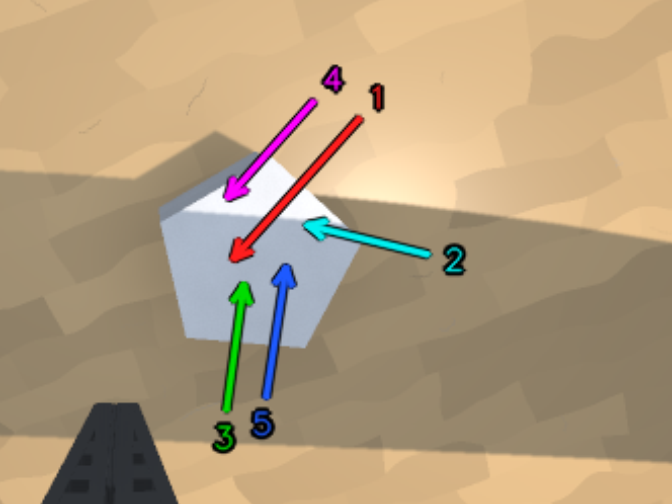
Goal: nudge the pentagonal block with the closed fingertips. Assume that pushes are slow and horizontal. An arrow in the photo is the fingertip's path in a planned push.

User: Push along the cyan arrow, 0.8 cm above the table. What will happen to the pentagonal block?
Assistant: It slides, and turns counterclockwise by about 15° (seen from above).
